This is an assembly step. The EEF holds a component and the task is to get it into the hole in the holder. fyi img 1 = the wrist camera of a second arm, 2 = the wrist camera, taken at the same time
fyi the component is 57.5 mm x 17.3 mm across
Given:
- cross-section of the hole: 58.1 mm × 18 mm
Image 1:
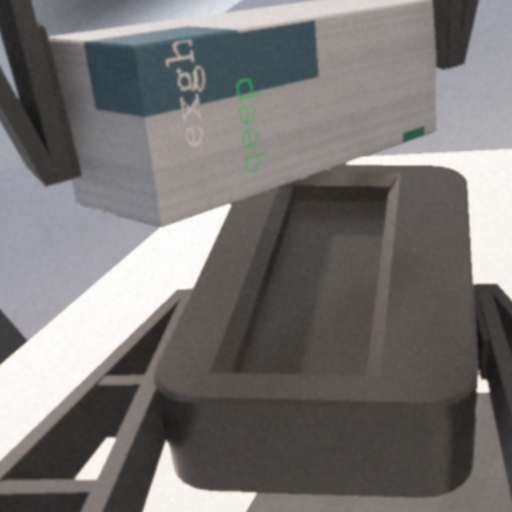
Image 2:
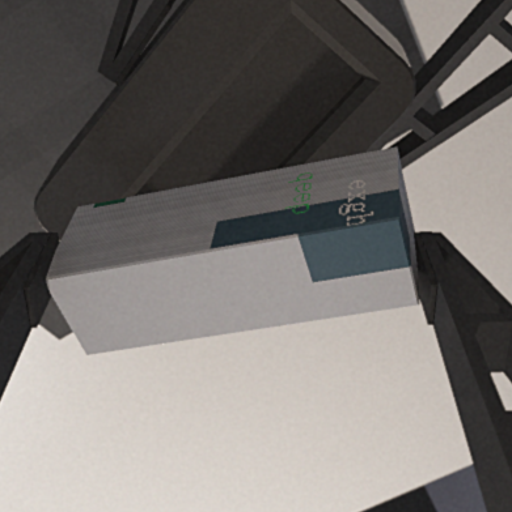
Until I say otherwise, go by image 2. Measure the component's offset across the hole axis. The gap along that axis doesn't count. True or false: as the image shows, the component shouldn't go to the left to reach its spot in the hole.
False

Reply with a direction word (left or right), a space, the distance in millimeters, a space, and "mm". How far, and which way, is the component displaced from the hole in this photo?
right 4.8 mm

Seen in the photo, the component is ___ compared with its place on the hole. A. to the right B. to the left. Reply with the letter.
A

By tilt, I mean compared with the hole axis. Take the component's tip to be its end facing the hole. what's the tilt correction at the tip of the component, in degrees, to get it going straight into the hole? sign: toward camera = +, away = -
-8°

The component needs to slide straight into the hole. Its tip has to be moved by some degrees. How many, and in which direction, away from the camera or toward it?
8 degrees, away from the camera.

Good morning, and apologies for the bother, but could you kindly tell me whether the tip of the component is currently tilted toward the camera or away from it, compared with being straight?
Toward

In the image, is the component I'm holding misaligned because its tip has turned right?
Yes

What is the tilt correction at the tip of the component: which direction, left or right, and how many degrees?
Left, 3°

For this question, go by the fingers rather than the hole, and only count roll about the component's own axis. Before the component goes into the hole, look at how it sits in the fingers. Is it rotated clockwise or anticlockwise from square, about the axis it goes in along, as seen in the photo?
It's rotated anticlockwise from square.

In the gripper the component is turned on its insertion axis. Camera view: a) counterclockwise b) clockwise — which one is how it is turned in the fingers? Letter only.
a

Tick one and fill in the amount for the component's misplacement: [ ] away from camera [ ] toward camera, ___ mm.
Away from camera, 3.1 mm

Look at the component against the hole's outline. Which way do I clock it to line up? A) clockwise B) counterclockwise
B

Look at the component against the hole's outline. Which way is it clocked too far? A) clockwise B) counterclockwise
A

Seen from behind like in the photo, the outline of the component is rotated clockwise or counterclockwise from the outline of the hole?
clockwise
